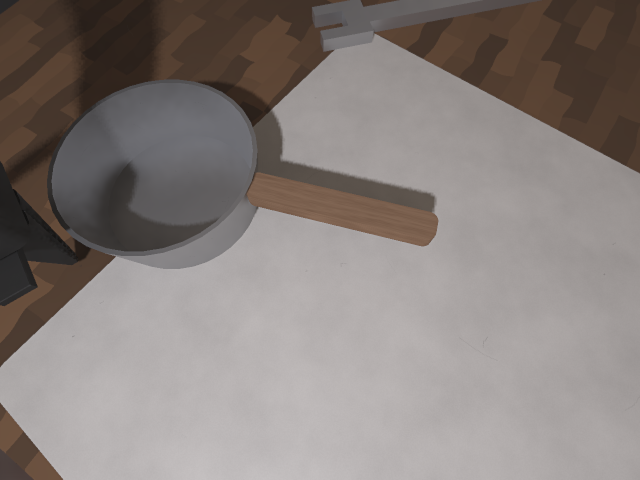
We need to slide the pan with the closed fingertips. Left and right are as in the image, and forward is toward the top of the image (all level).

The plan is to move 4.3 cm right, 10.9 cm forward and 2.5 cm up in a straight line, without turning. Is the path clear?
No.
